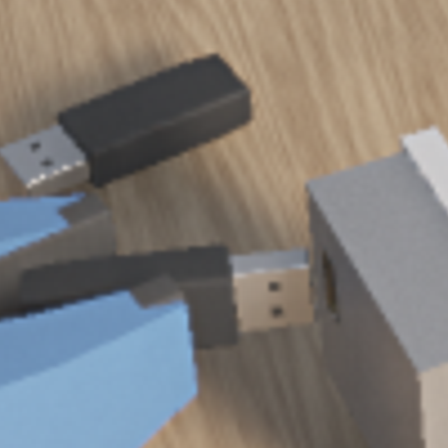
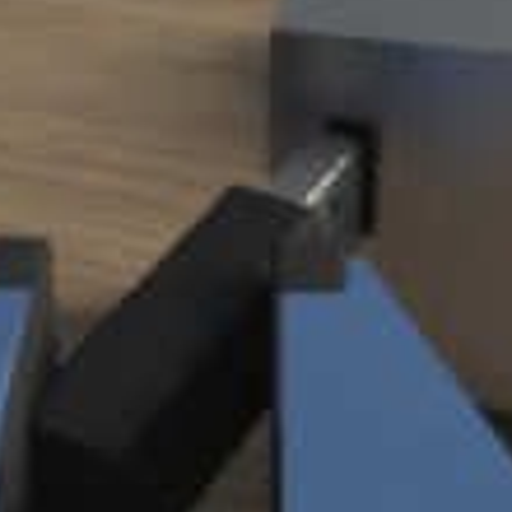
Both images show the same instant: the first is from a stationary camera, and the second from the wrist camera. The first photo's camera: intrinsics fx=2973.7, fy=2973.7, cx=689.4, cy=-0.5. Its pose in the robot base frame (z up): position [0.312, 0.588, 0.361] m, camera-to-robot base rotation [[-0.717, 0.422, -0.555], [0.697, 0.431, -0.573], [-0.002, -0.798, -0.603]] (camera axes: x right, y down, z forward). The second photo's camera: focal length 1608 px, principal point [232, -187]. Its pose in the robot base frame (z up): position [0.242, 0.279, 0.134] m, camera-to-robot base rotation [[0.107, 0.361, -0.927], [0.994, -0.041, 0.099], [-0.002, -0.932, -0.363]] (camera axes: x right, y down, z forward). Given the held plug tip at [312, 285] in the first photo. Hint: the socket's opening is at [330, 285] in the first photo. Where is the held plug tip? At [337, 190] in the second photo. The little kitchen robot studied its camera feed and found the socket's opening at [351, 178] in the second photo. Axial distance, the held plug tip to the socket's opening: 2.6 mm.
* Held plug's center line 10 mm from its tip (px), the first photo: [247, 292]
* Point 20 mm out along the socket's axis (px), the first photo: [207, 325]
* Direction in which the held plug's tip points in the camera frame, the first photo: [0.99, -0.10, 0.11]
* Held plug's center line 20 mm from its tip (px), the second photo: [231, 315]
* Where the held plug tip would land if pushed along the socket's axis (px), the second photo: [341, 174]
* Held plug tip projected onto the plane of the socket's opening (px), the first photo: [328, 280]
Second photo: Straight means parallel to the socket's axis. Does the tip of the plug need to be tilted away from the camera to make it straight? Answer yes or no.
yes
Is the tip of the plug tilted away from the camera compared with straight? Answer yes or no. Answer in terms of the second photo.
no
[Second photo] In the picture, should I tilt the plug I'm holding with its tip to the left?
Yes
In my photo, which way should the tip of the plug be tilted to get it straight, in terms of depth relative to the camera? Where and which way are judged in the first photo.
Away from the camera
